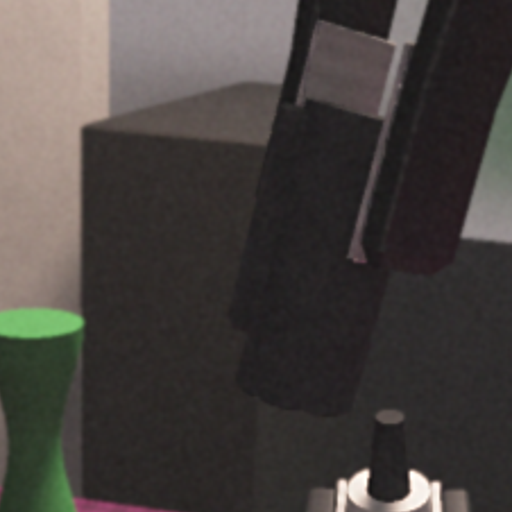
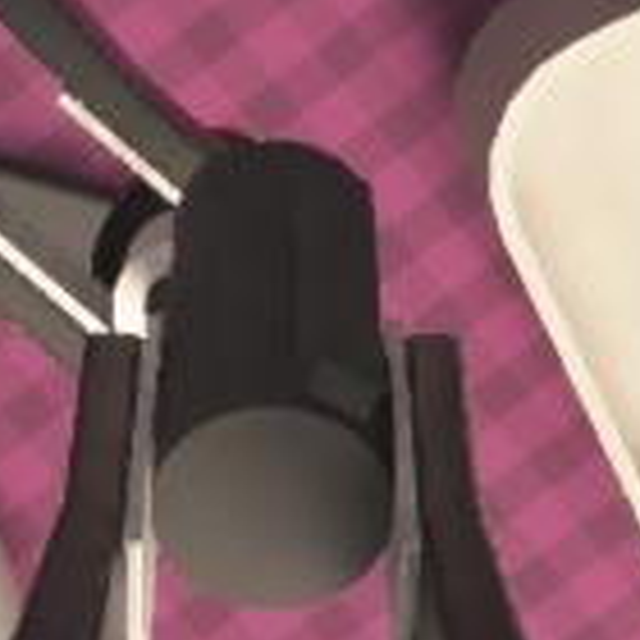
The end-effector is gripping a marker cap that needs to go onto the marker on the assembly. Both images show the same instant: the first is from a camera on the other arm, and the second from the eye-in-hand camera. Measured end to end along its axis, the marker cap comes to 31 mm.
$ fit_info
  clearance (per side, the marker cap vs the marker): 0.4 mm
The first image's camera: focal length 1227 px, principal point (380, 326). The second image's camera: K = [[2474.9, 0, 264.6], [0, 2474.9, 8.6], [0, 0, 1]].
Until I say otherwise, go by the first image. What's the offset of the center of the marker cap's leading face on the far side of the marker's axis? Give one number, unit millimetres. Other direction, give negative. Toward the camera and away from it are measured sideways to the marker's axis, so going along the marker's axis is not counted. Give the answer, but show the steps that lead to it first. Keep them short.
Leading end at (293, 395), marker at (389, 416)
Gap along the axis ≈ 2.4 mm
Pushed straight on, it lands at (294, 414)
Its miss has a component of 3.4 px farther from the camera
Scale that way ≈ 4.67 px/mm
Offset = 3.4 / 4.67 = 0.7 mm
Answer: 0.7

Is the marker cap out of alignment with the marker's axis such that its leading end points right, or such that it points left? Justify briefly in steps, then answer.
Leading end at (293, 395)
30 mm back along its center line: (365, 125)
If it were straight, that would be at (286, 128)
The difference has a component of 77.5 px right
At about 9.93 px/mm, that's 77.5 / 9.93 = 7.8 mm
Its rear end leans asin(7.8 / 30) = 15° that way, so its leading end points left
Answer: Left

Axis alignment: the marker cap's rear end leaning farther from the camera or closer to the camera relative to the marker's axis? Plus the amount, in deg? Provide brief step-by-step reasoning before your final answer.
If it were straight, the marker cap would be seen about 60° from end-on
It's seen about 75° from end-on
Its rear end leans 75 - 60 = 15° farther from the camera, so its leading end points closer to the camera
Answer: Farther, 15 degrees

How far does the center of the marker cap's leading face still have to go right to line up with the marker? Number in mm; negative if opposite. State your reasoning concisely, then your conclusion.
Leading end at (293, 395), marker at (389, 416)
Gap along the axis ≈ 2.4 mm
Pushed straight on, it lands at (294, 414)
Its miss has a component of 95.3 px left
Scale that way ≈ 9.15 px/mm
Offset = 95.3 / 9.15 = 10.4 mm
Answer: 10.4
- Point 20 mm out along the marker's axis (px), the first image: (392, 247)
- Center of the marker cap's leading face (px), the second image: (274, 226)
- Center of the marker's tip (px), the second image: (169, 334)
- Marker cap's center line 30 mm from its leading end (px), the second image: (272, 498)
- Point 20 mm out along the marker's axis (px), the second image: (143, 400)
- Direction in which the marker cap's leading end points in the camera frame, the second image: [0.01, -0.41, 0.91]
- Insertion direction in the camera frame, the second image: [0.04, -0.06, 1.00]
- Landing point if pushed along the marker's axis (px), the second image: (275, 220)
